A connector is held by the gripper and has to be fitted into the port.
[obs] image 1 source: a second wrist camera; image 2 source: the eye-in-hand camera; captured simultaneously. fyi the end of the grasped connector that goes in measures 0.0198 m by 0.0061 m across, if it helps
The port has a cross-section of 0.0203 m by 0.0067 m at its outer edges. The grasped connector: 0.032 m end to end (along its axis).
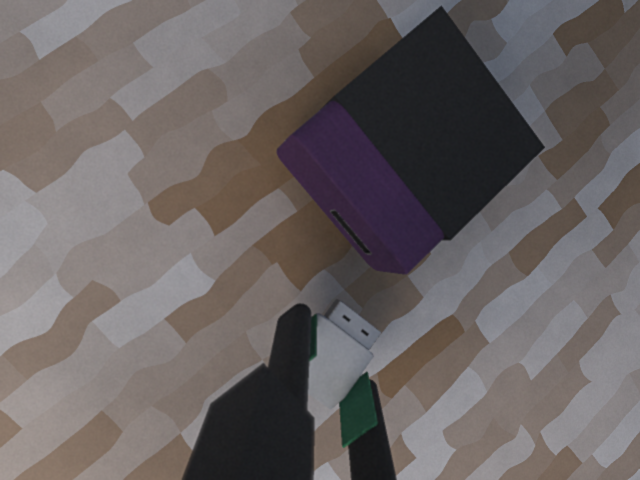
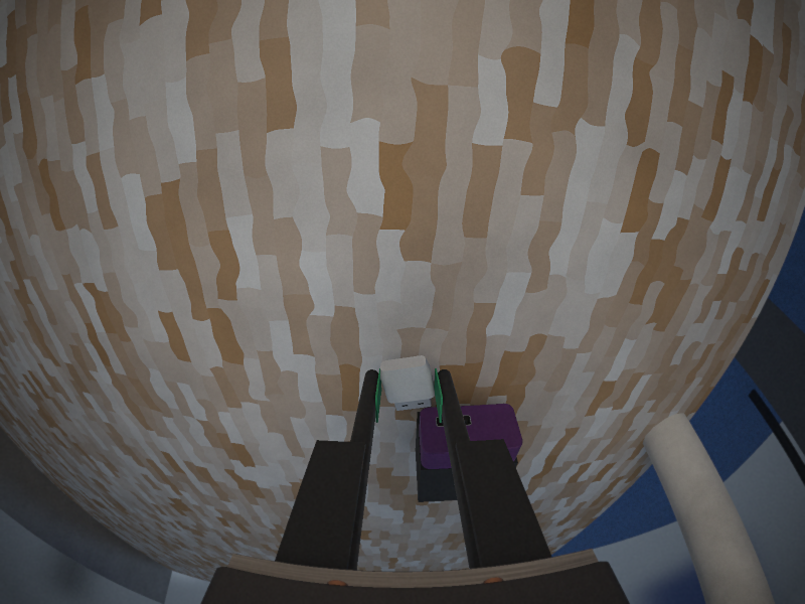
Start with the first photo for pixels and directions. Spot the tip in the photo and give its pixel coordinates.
(359, 315)

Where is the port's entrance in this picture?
(350, 232)

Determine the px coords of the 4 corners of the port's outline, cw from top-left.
(330, 211), (335, 210), (371, 253), (365, 253)

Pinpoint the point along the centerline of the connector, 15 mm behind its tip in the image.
(334, 349)

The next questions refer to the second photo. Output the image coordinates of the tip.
(413, 404)

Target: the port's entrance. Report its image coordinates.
(453, 420)

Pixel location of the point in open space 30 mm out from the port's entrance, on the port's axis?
(459, 387)

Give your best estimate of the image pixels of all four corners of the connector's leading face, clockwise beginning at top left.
(396, 402), (431, 398), (431, 406), (396, 411)

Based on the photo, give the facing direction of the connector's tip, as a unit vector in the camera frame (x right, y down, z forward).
[0.19, 0.83, 0.53]

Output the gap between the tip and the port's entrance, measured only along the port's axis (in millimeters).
18

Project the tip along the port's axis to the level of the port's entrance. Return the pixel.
(413, 423)

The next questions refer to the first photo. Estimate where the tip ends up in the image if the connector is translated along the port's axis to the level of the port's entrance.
(393, 282)

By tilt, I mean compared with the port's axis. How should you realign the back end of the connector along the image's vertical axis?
Tilt it up

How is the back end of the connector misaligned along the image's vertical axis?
Tilted down

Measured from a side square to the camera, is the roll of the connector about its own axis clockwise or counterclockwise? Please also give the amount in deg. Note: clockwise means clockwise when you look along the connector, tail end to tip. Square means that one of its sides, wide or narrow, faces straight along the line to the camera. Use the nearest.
21° clockwise

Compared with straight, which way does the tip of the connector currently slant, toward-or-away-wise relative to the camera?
Toward the camera

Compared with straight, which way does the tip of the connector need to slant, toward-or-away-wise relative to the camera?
Away from the camera

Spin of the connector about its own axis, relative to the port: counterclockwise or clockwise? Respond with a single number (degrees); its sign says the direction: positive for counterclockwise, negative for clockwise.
-1

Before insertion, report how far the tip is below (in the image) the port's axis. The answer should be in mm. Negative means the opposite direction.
24

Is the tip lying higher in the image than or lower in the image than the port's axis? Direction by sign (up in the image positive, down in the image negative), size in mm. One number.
-24

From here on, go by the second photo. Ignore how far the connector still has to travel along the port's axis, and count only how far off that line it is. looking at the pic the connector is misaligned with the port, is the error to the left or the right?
to the left

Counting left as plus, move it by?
-24 mm

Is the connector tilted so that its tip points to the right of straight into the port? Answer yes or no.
yes

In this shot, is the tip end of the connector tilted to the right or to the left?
It's tilted to the right.
